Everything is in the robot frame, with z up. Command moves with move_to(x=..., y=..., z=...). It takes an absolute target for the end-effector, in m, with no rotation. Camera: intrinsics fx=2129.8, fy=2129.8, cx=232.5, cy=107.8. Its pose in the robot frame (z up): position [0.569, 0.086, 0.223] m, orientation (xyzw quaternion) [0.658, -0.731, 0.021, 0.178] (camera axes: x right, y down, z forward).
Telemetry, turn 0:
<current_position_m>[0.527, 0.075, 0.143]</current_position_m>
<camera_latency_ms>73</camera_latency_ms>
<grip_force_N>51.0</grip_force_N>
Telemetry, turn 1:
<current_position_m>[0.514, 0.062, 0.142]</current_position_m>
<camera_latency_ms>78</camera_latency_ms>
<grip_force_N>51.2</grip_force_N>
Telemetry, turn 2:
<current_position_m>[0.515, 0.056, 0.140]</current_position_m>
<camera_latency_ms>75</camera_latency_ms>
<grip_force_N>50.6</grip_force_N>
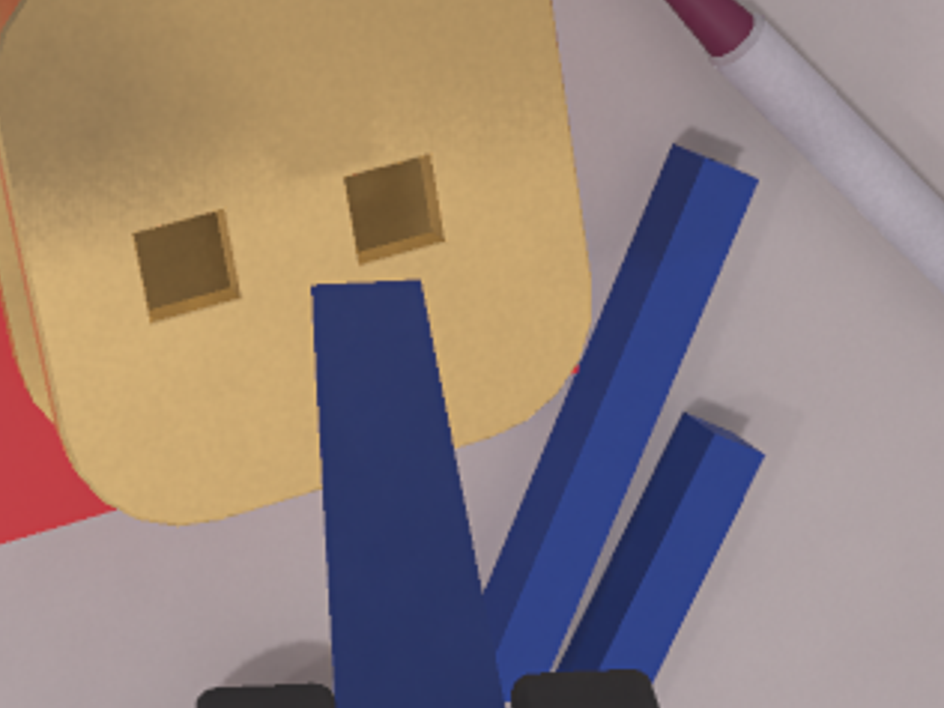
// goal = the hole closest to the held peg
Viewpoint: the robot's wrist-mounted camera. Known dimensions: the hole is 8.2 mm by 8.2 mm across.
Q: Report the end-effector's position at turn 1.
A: [0.514, 0.062, 0.142]

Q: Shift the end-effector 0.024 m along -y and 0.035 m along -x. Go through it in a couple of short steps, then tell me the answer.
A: Now at [0.515, 0.056, 0.140]
Move by [-0.035, -0.024, 0.000]
x: 0.515 - 0.035 = 0.480
y: 0.056 - 0.024 = 0.032
z: 0.140 + 0.000 = 0.140
So: move_to(x=0.480, y=0.032, z=0.140)

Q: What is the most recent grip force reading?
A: 50.6 N

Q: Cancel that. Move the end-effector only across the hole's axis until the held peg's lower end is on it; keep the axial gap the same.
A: move_to(x=0.512, y=0.061, z=0.140)
